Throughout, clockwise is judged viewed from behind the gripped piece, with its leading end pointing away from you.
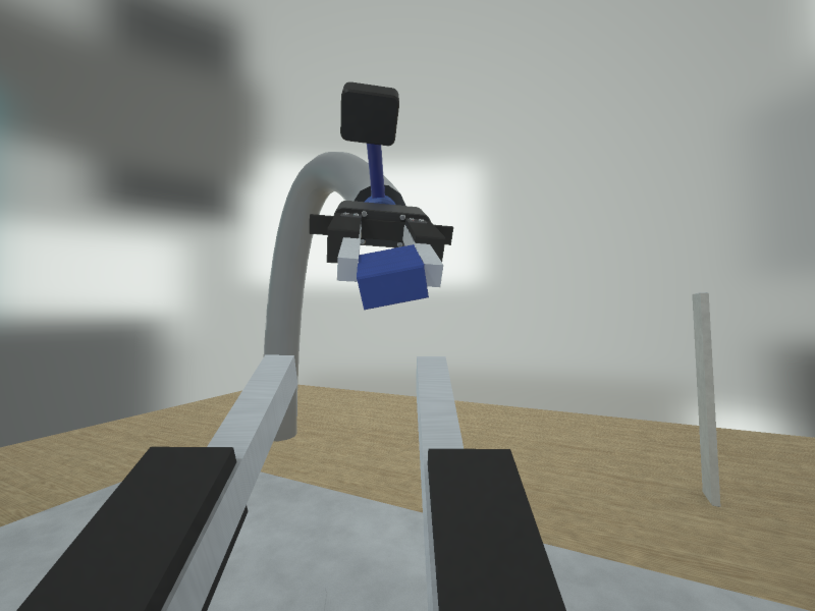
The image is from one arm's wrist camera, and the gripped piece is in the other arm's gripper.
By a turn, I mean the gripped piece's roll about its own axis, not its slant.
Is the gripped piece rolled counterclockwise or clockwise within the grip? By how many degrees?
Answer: Clockwise, 15.5°
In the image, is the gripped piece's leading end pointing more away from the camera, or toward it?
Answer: Toward
